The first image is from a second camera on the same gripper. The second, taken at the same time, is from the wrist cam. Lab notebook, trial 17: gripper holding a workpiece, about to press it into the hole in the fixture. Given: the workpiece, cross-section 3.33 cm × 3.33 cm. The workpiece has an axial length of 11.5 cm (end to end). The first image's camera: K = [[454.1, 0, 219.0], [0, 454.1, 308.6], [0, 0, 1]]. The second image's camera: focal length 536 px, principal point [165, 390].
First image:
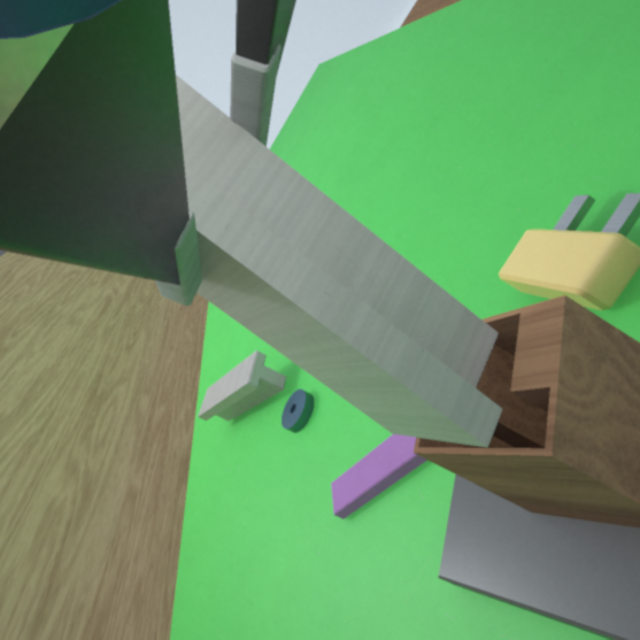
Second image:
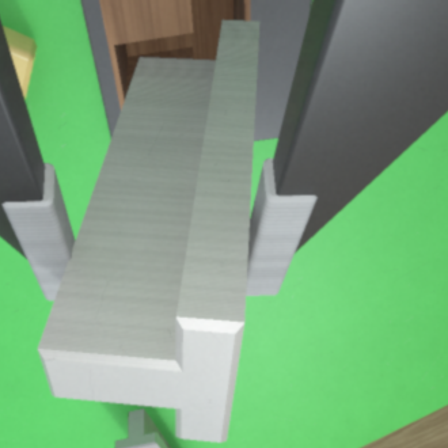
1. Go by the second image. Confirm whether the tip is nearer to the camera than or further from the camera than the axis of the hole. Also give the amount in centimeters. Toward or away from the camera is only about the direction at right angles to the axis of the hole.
0.26 cm further
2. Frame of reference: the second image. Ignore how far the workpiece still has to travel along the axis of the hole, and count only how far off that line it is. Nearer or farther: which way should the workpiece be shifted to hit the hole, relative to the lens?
Nearer
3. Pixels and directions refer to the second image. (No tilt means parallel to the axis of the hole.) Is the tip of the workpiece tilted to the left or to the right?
The tip is tilted to the right.
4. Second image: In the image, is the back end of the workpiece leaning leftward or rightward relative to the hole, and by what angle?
Leftward, 8°
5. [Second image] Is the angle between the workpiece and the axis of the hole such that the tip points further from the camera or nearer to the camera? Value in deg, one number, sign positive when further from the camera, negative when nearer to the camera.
1
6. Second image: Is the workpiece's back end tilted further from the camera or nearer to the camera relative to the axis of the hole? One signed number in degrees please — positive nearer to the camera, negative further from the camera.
1
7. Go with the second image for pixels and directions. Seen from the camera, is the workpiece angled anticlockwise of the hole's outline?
No
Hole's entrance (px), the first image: [482, 380]
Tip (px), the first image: [459, 388]
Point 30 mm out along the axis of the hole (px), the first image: [394, 331]
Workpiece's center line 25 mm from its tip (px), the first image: [391, 335]
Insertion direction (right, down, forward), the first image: [0.87, 0.46, 0.18]
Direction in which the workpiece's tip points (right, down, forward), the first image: [0.80, 0.58, 0.15]
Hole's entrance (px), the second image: [181, 67]
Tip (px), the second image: [196, 81]
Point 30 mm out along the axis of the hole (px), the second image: [186, 117]
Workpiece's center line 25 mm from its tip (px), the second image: [188, 123]
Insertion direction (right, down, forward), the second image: [-0.02, -0.80, 0.59]
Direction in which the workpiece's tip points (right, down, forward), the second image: [0.12, -0.80, 0.59]
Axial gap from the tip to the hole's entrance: 0.45 cm
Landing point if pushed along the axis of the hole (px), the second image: [195, 74]
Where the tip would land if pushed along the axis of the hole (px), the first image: [472, 395]
